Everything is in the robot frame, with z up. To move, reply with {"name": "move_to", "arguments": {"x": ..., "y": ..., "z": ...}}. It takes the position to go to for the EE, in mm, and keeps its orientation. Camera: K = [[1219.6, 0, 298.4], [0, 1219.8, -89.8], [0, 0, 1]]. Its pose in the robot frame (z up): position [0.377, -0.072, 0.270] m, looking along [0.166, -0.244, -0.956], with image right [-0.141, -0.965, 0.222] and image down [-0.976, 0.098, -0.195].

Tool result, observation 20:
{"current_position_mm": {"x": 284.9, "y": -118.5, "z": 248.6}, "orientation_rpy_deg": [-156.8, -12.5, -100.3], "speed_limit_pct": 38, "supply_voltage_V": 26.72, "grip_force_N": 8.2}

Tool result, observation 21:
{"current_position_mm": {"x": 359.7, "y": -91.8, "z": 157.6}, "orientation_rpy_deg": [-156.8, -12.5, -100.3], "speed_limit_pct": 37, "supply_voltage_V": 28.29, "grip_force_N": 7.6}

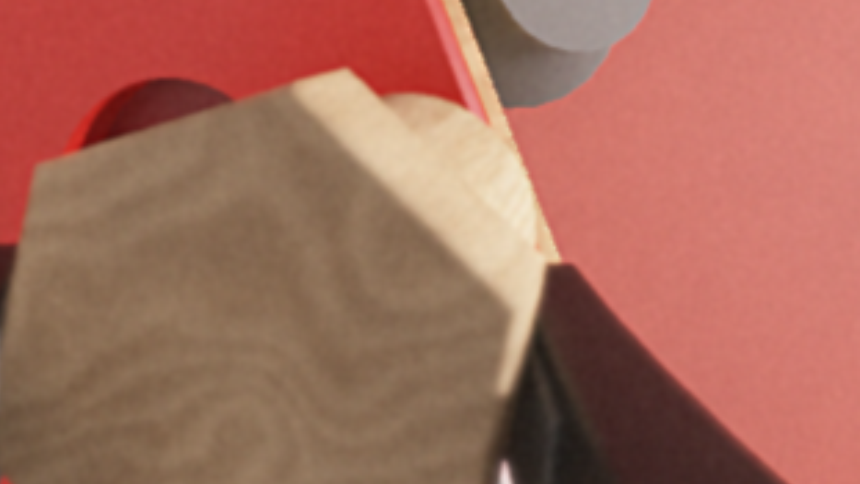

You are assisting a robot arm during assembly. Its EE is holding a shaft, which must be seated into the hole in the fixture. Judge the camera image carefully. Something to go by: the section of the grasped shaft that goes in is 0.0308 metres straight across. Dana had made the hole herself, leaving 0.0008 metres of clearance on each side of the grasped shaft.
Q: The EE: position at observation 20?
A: {"x": 284.9, "y": -118.5, "z": 248.6}

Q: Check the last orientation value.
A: [-156.8, -12.5, -100.3]
